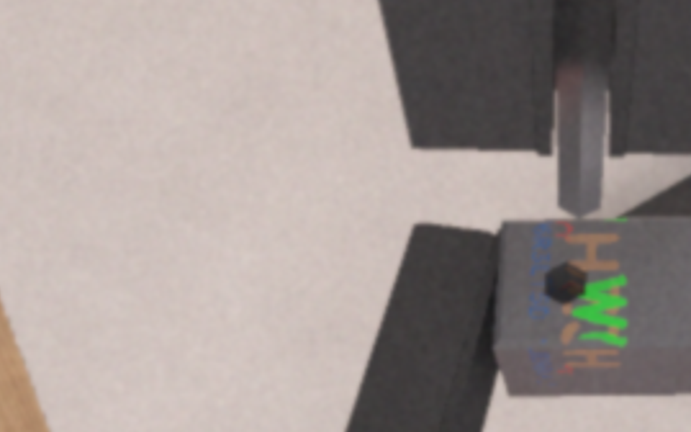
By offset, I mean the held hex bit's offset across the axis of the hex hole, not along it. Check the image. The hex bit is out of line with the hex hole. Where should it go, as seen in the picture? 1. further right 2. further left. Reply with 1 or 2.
2

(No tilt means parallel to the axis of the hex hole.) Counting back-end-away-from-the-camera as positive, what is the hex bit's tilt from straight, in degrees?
-9 degrees

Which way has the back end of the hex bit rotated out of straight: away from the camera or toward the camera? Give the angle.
Toward the camera, 9°

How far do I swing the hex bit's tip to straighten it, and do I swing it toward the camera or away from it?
9°, toward the camera

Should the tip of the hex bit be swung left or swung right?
It should be swung right.

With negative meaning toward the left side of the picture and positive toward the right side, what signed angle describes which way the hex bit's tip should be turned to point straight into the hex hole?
+4°
